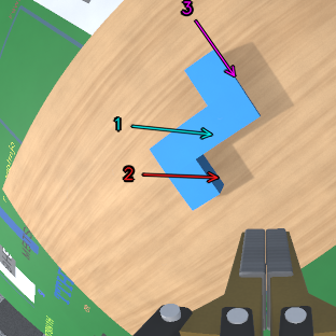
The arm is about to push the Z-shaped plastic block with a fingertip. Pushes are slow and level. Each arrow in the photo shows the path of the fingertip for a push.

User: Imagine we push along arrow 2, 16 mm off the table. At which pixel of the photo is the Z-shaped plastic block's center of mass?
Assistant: (204, 131)

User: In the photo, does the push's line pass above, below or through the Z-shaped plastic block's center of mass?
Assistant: Below it

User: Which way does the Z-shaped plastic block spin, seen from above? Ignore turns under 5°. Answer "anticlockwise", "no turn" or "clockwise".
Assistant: anticlockwise
